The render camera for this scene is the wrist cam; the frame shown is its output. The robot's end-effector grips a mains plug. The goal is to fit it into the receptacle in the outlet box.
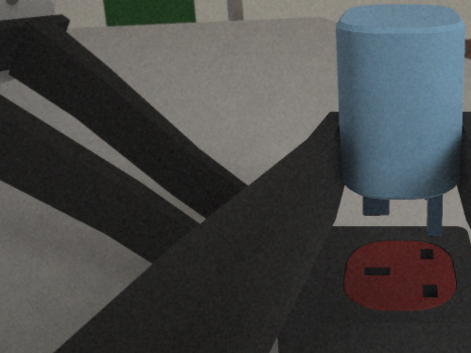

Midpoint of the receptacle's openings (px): (399, 271)
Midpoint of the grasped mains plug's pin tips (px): (400, 213)
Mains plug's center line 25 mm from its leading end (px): (400, 136)
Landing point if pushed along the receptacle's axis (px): (400, 286)
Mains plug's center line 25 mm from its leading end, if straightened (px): (400, 135)
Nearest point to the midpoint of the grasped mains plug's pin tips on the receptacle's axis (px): (399, 201)
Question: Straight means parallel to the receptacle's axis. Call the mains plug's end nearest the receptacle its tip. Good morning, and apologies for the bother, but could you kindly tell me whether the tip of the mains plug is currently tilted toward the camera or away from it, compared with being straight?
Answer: Away
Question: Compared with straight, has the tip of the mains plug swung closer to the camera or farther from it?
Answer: farther
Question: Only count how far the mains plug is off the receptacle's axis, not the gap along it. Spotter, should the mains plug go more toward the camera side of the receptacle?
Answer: No
